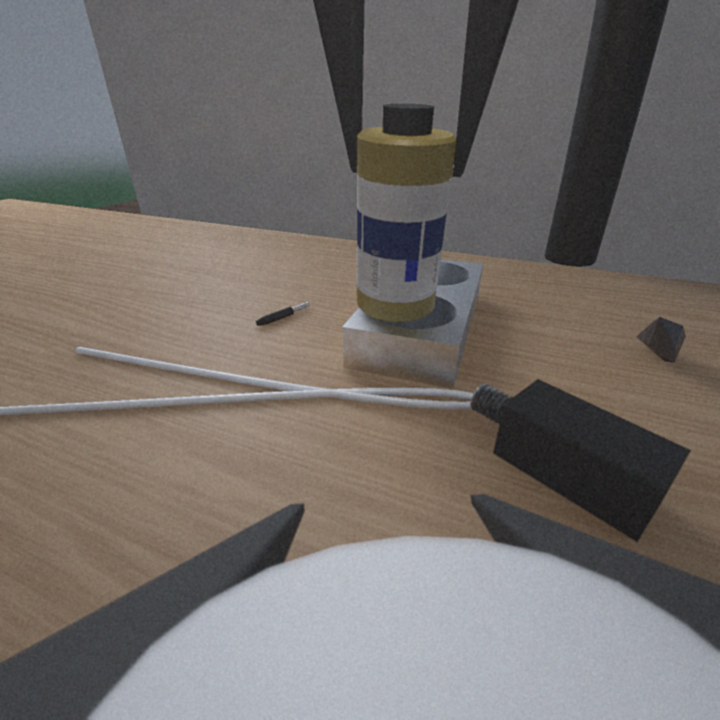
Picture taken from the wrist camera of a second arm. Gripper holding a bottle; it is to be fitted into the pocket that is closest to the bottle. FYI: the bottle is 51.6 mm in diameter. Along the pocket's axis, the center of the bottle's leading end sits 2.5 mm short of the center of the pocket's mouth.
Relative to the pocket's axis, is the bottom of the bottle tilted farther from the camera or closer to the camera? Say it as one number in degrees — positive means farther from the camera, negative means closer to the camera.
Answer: +4.8
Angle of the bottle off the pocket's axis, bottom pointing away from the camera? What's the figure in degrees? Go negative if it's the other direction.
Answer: +4.8
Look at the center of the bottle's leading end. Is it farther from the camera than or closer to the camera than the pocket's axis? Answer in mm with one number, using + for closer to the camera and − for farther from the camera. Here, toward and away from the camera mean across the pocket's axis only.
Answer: -1.4
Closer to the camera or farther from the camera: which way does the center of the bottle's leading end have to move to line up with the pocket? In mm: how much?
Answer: Closer, 1.4 mm
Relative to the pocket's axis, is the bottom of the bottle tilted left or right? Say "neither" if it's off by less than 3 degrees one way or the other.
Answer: neither
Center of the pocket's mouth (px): [413, 309]
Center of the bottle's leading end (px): [395, 303]
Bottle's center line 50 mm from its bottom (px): [400, 229]
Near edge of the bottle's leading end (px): [393, 322]
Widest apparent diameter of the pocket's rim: 87 px
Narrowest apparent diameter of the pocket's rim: 36 px
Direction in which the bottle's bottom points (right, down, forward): [-0.02, 0.81, 0.59]
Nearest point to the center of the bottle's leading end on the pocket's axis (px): [413, 305]
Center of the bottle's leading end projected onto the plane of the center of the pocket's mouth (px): [395, 307]
